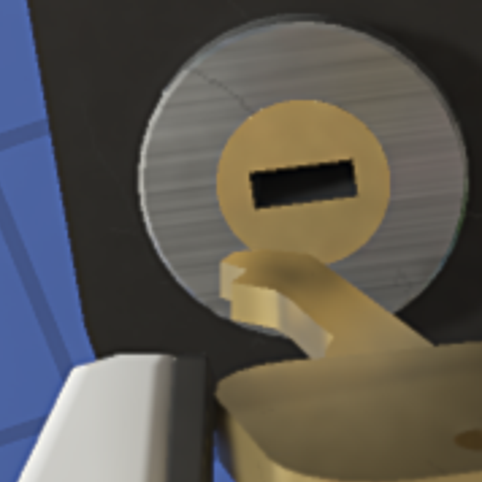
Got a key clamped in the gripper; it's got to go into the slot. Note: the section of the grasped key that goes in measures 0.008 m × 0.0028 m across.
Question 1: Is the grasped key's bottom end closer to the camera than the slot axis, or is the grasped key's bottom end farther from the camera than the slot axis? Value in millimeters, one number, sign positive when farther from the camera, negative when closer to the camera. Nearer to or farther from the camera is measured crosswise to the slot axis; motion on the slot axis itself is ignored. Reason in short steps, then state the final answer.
Tip at (250,267), slot at (303,184)
Gap along the axis ≈ 7.5 mm
Pushed straight in, it lands at (256,238)
Its miss has a component of 61.6 px farther from the camera
Scale that way ≈ 11.84 px/mm
Offset = 61.6 / 11.84 = 5.2 mm
Answer: 5.2
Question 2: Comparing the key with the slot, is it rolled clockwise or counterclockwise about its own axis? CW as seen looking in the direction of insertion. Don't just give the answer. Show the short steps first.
Across its tip, its midline runs from (249,250) to (250,285)
Matched to the slot, that would run from (247,250) to (253,284)
So it's rolled about 8° clockwise
Answer: clockwise
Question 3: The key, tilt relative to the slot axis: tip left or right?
left
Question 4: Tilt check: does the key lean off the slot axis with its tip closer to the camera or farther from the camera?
farther
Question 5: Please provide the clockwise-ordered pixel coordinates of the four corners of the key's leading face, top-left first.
(234,251), (265,249), (265,283), (235,286)
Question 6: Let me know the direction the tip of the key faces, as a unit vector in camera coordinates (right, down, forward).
[-0.32, -0.11, 0.94]
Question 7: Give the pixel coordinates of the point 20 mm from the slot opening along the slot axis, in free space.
(290,263)
